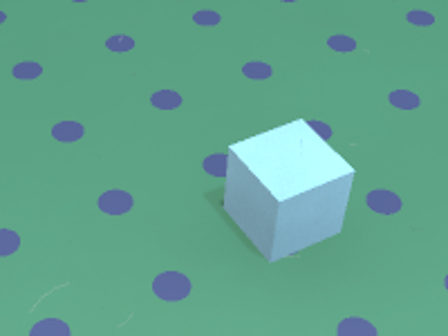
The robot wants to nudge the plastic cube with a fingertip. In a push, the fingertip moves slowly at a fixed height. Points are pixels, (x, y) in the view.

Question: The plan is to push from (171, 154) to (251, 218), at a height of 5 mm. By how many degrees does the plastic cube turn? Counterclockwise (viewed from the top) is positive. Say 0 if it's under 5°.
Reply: 43

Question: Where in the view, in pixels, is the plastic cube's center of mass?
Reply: (285, 190)
